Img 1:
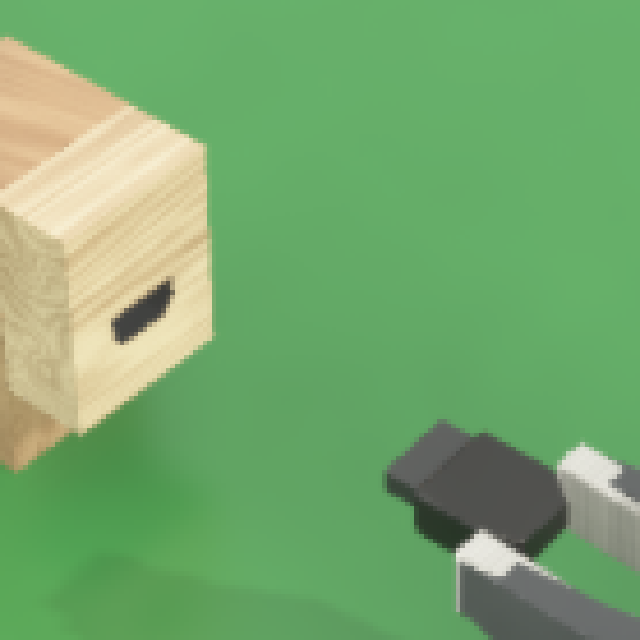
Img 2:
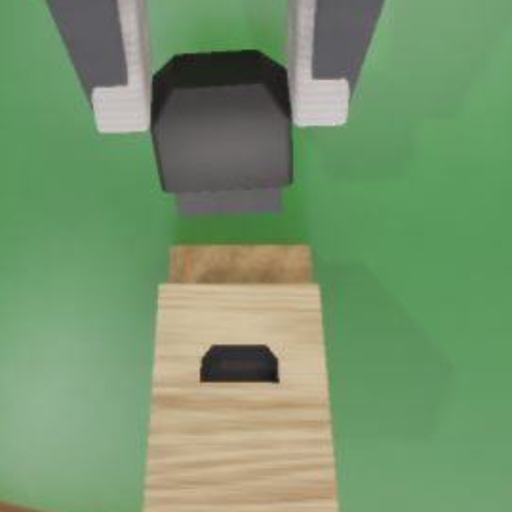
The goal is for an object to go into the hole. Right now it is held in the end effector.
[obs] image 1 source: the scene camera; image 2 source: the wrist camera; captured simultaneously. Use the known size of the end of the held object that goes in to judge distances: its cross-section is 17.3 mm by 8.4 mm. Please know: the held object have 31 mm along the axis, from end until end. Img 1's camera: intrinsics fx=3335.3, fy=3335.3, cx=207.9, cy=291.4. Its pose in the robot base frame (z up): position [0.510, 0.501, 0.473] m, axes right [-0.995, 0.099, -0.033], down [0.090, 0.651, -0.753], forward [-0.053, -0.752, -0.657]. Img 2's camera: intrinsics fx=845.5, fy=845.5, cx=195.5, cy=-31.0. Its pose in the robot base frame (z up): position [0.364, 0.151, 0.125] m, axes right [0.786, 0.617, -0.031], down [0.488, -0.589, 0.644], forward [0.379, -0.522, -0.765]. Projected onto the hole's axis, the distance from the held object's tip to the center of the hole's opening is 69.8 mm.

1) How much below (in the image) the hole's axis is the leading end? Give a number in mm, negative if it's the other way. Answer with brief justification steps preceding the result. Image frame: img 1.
Leading end at (412, 460), hole at (143, 313)
Gap along the axis ≈ 69.8 mm
Pushed straight in, it lands at (142, 299)
Its miss has a component of 12.0 px toward the top of the picture
Scale that way ≈ 5.05 px/mm
Offset = 12.0 / 5.05 = 2.4 mm
So: -2.4
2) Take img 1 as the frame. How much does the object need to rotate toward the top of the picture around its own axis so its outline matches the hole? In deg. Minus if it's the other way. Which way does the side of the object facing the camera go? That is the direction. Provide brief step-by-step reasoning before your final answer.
Across its leading end, its midline runs from (383, 486) to (441, 434)
Matched to the hole, that would run from (383, 485) to (441, 435)
So it's rolled about 2° toward the bottom of the picture
So: 2
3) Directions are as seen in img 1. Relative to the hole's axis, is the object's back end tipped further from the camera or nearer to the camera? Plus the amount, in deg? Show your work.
Leading end at (412, 460)
30 mm back along its center line: (541, 532)
If it were straight, that would be at (538, 535)
The difference has a component of 1.3 px further from the camera
At about 2.34 px/mm, that's 1.3 / 2.34 = 0.6 mm
Its back end leans asin(0.6 / 30) = 1° that way, so its leading end points nearer to the camera
So: 1° further
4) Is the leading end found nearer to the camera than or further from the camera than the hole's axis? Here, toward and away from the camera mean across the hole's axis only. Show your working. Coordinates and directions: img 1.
Img 1: leading end at (412, 460), hole at (143, 313)
Img 2: leading end at (229, 194), hole at (239, 363)
Let g be the gap along the axis, d the offset away from img 1's camera, and s the offset downward in img 1
s ≈ -2.4 mm
In img 1 it looks 57.1 mm out along the axis: 0.84 g + 0.54 d = 57.1
In img 2 it looks -0.2 mm across the axis (right is positive): -0.59 d + 0.81 s = -0.2
Solving: g = 69.9 mm, d = -3.0 mm
So: nearer
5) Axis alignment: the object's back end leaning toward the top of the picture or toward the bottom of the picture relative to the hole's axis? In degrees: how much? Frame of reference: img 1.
1° up
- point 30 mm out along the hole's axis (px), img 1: (254, 380)
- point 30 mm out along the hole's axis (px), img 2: (235, 294)
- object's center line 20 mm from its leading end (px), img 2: (221, 117)
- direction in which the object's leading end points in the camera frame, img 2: [0.09, 0.76, 0.64]
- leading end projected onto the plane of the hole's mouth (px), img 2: (239, 379)
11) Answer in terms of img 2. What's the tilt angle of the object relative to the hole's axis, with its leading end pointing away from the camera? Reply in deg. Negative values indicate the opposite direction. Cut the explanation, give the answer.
0
